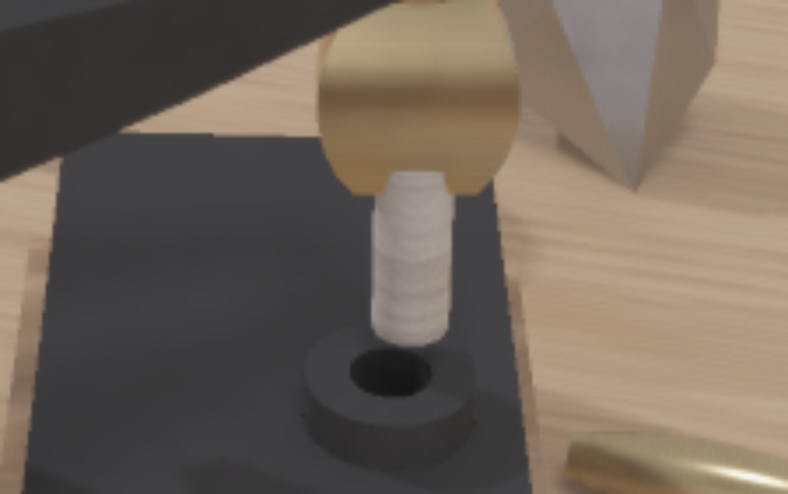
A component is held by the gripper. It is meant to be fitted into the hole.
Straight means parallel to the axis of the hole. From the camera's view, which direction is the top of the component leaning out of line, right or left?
Left

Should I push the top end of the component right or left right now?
Right

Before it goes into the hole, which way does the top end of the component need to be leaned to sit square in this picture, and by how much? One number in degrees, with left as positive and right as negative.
-2°

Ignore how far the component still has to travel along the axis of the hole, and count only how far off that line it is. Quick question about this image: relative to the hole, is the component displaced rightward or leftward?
It's displaced rightward.

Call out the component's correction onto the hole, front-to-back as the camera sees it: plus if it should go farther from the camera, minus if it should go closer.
-2.9 mm

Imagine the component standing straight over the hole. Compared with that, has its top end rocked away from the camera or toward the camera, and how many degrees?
Away from the camera, 4 degrees.

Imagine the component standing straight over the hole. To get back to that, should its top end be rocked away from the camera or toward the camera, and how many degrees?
Toward the camera, 4 degrees.

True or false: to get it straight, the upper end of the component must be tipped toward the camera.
True
